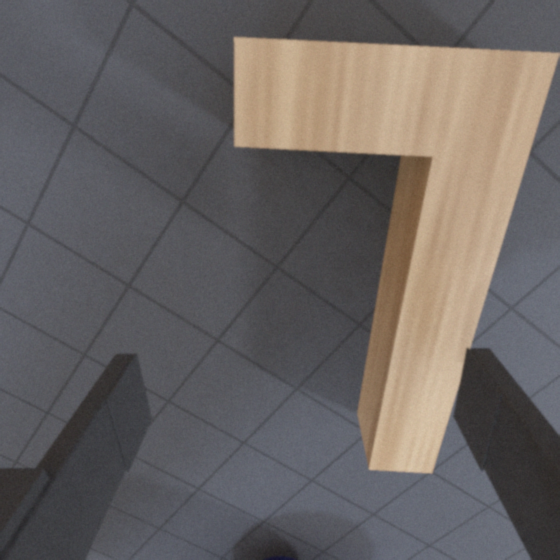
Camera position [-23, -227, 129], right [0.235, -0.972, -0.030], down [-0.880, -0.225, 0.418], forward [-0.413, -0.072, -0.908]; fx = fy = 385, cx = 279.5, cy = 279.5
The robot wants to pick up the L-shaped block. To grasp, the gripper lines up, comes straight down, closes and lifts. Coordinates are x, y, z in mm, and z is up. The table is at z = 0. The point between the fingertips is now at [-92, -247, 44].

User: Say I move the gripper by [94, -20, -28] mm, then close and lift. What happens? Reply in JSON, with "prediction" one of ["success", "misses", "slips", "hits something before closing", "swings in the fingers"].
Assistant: {"prediction": "hits something before closing"}

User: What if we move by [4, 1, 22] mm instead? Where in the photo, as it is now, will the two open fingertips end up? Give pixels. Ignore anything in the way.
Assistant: [109, 435] and [502, 432]
